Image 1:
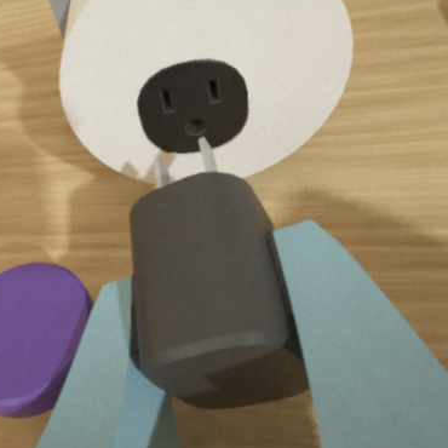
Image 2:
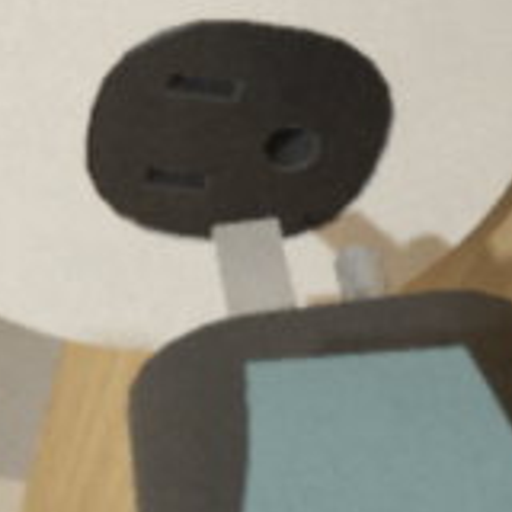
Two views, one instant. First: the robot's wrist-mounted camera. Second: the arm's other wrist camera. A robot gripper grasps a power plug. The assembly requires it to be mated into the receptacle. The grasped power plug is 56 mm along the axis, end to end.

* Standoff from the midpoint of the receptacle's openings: 15.0 mm
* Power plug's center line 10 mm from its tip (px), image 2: [315, 337]
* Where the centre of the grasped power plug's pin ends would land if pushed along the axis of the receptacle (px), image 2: [283, 170]
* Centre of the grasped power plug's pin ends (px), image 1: [190, 165]
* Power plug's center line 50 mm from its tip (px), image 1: [228, 350]
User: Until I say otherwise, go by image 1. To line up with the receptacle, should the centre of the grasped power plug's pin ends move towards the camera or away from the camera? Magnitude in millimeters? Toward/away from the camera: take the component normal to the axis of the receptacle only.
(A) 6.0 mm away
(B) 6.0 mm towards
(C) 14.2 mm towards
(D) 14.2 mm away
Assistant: B
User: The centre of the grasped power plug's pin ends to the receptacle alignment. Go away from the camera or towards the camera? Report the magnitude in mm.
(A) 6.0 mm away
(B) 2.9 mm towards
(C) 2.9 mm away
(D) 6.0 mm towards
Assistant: D
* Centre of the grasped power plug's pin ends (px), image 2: [297, 266]
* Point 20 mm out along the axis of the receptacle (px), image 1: [201, 161]
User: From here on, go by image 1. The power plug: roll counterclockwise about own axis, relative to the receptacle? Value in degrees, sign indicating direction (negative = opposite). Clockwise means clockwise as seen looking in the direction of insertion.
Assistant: 16
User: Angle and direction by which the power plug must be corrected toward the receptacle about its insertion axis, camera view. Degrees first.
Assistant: 16° clockwise
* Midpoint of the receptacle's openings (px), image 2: [237, 142]
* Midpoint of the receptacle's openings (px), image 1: [193, 111]
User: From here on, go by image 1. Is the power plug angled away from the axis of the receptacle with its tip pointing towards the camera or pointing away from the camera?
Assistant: Towards
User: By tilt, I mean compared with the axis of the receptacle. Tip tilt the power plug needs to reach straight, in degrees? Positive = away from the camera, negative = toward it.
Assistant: +3°
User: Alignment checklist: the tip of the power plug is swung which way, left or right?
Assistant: left
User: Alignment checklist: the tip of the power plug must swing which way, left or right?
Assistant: right
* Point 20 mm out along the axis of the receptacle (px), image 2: [251, 274]
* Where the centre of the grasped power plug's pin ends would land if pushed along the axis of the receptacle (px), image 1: [185, 129]
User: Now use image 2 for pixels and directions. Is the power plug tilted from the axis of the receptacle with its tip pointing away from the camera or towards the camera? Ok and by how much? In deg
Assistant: Away, 1°
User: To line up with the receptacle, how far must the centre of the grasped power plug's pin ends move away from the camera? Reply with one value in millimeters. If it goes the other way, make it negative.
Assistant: -4.8
